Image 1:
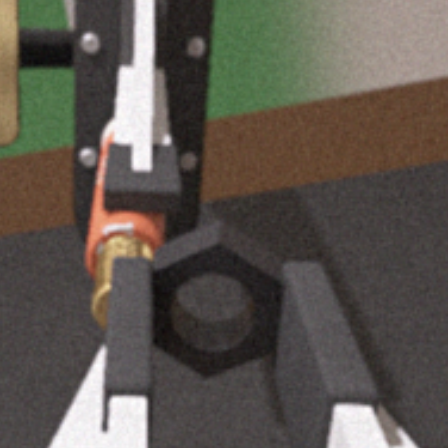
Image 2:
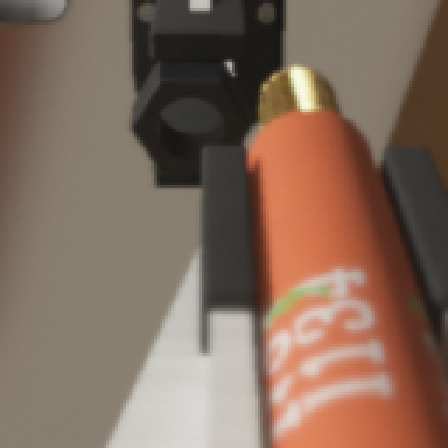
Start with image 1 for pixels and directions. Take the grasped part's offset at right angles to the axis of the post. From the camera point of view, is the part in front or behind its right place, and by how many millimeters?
In front, 13 mm

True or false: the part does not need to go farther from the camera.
False

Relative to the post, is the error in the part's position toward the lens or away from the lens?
Toward the lens

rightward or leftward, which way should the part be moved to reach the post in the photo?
leftward

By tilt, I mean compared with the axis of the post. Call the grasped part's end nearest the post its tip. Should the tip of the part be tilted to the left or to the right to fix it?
The tip should be tilted to the left.

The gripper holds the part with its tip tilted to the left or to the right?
The tip is tilted to the right.
